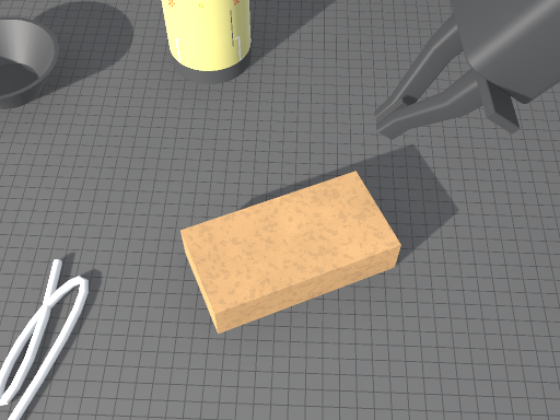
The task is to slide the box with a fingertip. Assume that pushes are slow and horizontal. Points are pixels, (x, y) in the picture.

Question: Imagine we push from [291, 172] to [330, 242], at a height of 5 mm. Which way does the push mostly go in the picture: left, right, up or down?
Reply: down

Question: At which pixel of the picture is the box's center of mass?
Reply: [289, 249]

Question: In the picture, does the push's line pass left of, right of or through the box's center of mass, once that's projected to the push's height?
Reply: Right of it

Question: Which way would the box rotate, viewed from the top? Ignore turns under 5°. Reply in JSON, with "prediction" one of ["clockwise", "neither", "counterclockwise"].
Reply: {"prediction": "clockwise"}
